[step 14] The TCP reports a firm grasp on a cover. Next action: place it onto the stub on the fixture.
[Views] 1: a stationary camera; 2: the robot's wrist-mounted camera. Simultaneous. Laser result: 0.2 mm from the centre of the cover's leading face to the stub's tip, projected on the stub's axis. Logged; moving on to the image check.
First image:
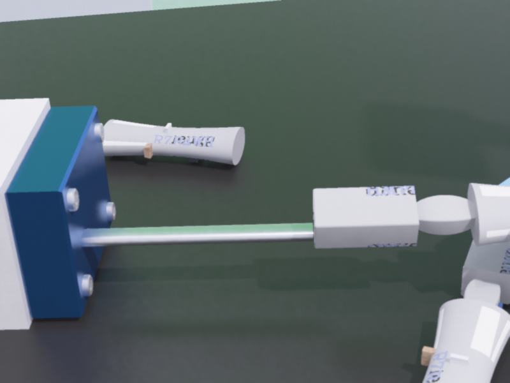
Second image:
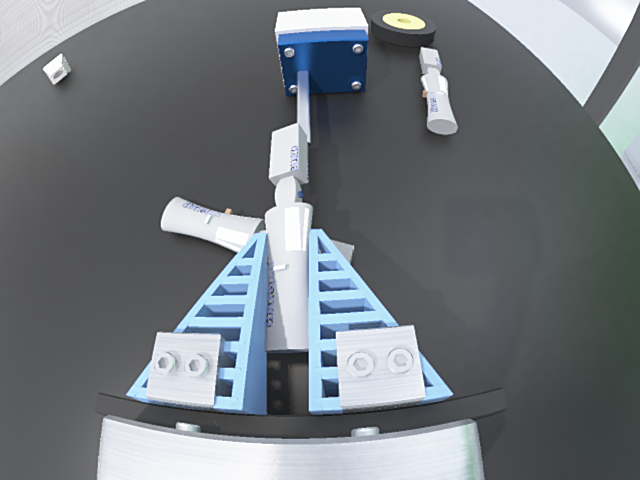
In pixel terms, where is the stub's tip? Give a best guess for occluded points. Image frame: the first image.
(313, 231)

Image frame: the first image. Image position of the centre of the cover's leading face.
(313, 218)

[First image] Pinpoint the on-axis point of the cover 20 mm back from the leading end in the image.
(399, 216)

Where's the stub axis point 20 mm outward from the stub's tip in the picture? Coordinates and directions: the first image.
(395, 229)

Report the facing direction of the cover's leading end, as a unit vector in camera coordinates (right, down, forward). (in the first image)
[-1.00, 0.03, 0.05]

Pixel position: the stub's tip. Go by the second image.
(303, 144)

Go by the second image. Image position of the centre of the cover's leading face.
(289, 134)

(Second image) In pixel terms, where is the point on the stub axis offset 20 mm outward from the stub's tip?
(304, 182)

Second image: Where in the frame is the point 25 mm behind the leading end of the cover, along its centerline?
(288, 183)

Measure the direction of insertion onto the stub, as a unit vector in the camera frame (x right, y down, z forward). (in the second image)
[-0.04, -0.90, 0.44]

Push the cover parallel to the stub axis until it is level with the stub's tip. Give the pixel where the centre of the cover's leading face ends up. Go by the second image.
(289, 133)

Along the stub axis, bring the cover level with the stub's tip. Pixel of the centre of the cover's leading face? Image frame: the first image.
(313, 218)

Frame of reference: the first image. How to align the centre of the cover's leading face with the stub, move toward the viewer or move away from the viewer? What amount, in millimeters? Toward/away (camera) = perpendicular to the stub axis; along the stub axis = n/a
7.9 mm away

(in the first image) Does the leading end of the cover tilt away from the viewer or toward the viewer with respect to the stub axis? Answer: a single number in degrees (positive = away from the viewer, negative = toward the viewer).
0

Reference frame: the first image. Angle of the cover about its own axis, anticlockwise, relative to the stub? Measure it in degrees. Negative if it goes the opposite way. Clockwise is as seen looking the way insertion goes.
19

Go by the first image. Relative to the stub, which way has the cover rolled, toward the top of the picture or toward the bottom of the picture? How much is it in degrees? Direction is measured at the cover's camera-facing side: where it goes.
19 degrees down

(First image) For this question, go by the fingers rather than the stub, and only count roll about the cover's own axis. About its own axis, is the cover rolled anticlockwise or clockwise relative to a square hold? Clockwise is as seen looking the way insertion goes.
anticlockwise

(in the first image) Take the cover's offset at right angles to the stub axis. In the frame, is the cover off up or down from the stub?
up

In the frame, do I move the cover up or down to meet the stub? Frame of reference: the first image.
down

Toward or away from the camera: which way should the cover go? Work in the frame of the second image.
Away from the camera

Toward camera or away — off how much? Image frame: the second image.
6.3 mm toward the camera.
